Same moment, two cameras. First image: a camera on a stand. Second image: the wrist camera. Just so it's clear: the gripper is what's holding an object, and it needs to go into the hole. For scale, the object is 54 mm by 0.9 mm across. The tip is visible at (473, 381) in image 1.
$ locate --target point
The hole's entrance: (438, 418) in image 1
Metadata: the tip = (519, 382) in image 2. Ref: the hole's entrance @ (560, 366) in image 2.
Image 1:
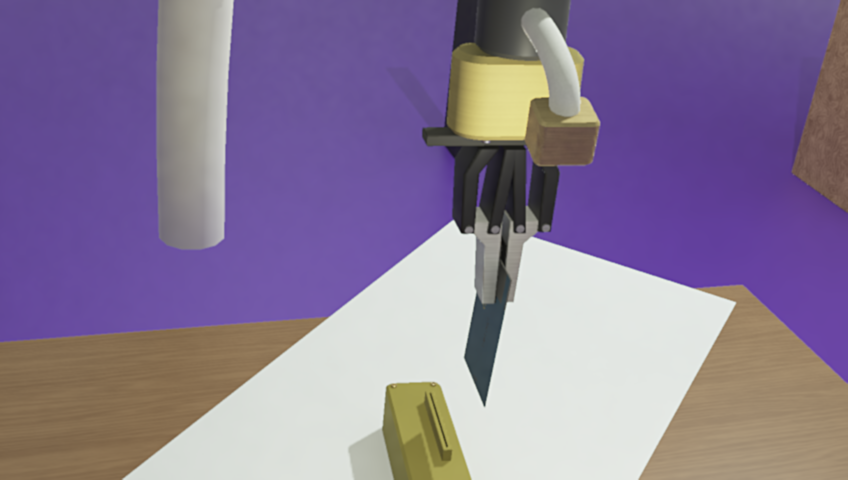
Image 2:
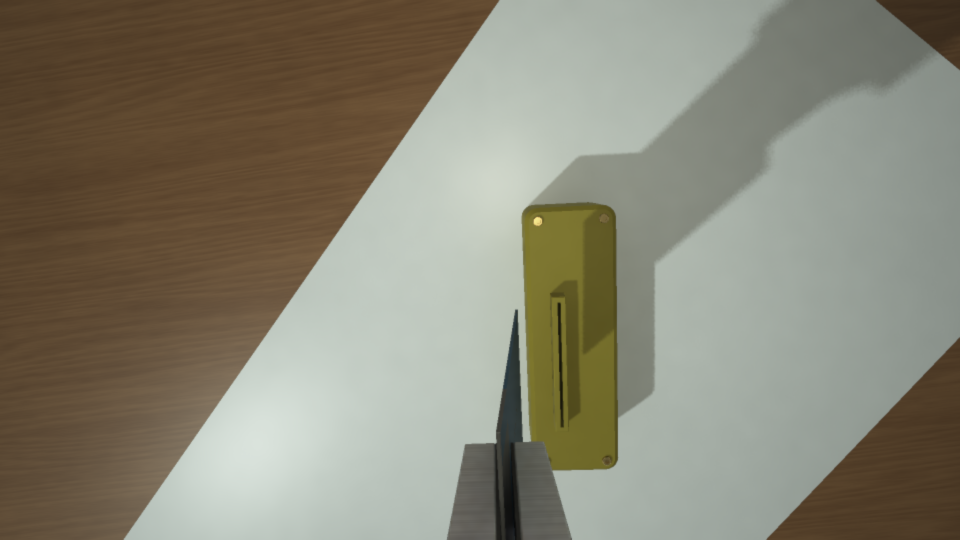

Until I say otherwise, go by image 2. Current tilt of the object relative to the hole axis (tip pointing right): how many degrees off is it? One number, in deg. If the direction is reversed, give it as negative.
4
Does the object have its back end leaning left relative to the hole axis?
Yes
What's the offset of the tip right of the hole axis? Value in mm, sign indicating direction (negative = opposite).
-17
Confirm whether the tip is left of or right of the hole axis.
Left
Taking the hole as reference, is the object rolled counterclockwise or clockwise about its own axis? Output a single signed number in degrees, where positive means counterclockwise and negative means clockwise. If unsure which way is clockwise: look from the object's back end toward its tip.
0
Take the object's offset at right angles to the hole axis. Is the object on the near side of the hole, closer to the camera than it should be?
Yes
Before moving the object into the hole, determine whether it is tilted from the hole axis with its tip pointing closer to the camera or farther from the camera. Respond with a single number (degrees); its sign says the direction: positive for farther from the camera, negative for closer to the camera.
-1
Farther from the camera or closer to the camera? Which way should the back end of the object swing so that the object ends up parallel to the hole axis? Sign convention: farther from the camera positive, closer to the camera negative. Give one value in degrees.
-1
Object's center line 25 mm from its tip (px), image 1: (480, 347)
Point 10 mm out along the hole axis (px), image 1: (439, 406)
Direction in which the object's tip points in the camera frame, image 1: [-0.15, 0.90, 0.42]
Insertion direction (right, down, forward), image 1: [-0.09, 0.88, 0.47]
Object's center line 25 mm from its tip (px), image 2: (516, 415)
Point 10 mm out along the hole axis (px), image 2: (563, 374)
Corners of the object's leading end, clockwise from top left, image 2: (515, 313), (517, 313), (523, 448), (520, 448)
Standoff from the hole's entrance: 32 mm
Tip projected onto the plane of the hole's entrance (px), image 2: (516, 354)
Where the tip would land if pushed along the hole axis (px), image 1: (468, 423)
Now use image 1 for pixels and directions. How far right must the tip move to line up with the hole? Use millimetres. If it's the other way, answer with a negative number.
-19
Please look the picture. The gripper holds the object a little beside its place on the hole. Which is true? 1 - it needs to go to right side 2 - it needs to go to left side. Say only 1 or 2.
2
